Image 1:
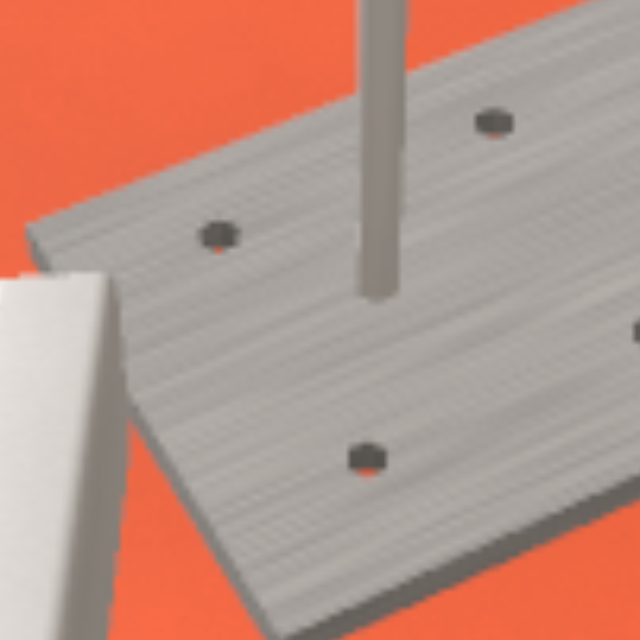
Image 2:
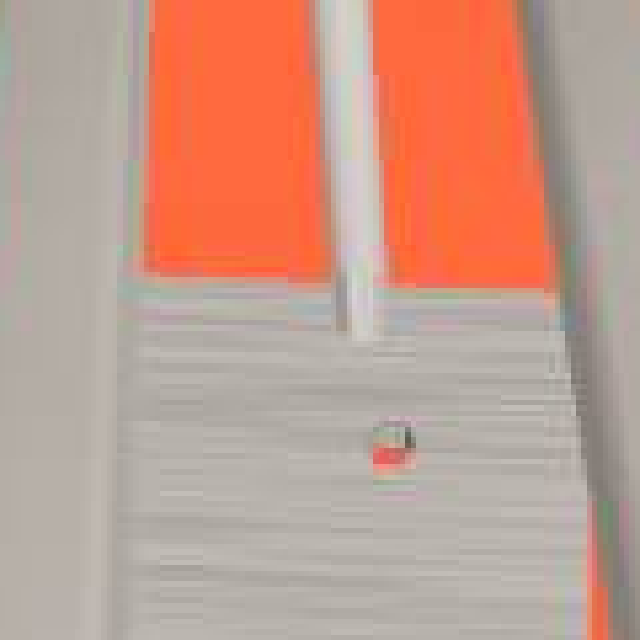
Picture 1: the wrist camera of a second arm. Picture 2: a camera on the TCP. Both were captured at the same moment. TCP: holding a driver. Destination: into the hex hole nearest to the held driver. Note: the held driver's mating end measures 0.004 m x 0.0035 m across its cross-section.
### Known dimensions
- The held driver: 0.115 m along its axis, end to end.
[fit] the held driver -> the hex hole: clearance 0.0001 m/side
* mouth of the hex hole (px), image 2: (390, 443)
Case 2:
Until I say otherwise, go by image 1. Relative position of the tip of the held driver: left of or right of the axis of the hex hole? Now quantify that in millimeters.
right, 1 mm
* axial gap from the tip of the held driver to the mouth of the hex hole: 22 mm
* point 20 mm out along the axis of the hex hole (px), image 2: (384, 317)
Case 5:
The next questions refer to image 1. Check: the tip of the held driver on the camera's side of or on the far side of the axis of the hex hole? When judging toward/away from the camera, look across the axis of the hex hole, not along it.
far side
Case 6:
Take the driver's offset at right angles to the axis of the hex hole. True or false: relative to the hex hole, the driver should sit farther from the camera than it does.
False
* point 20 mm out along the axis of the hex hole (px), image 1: (370, 320)
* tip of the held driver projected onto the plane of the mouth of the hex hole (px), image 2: (370, 460)
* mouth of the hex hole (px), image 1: (367, 459)
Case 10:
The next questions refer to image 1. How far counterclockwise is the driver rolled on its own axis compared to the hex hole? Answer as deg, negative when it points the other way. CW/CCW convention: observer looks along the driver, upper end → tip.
+7
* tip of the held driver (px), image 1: (377, 287)
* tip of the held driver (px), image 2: (362, 319)
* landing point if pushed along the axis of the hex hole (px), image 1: (374, 441)
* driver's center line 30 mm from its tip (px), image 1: (382, 51)
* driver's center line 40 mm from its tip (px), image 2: (341, 26)
